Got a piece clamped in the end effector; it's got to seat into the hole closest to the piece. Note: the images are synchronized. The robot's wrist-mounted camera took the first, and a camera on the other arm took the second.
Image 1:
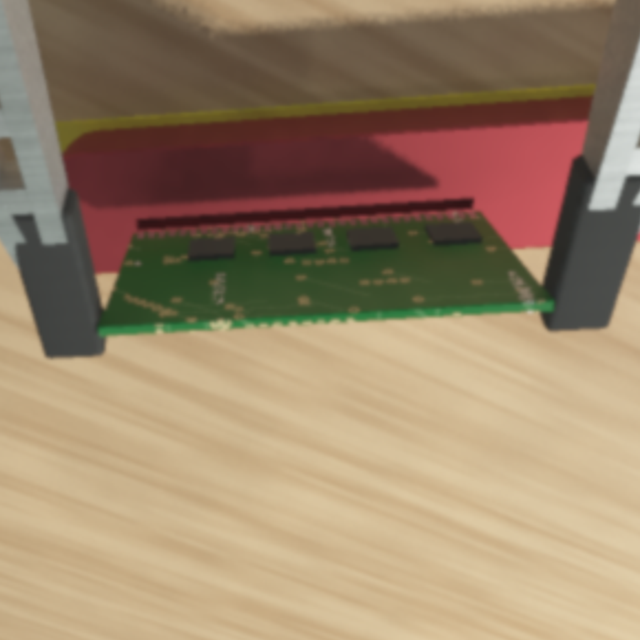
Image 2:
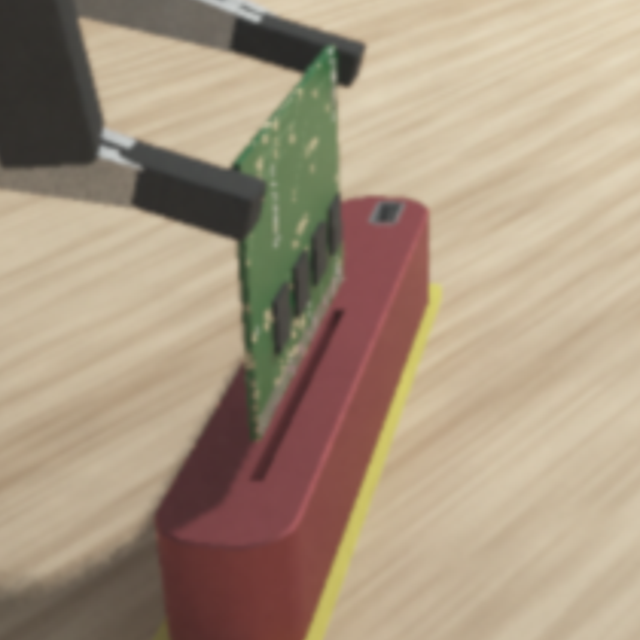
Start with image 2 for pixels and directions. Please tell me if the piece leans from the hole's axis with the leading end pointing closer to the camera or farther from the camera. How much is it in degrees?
0°
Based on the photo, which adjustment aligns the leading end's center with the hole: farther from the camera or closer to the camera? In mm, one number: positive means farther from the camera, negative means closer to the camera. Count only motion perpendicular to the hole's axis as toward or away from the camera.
0
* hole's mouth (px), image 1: (303, 214)
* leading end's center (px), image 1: (305, 225)
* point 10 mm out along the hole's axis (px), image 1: (305, 228)
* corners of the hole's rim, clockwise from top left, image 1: (137, 218), (471, 197), (470, 209), (139, 230)
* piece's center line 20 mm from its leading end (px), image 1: (311, 259)
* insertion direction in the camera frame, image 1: [0.02, -0.56, 0.83]
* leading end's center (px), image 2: (301, 351)
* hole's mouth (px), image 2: (302, 386)
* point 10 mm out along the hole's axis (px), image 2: (299, 337)
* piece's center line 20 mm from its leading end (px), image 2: (296, 248)
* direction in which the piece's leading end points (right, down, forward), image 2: [0.03, 0.87, 0.49]
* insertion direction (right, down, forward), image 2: [0.03, 0.87, 0.49]
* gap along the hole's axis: 7 mm
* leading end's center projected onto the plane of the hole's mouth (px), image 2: (303, 386)
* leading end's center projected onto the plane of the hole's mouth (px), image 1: (303, 215)
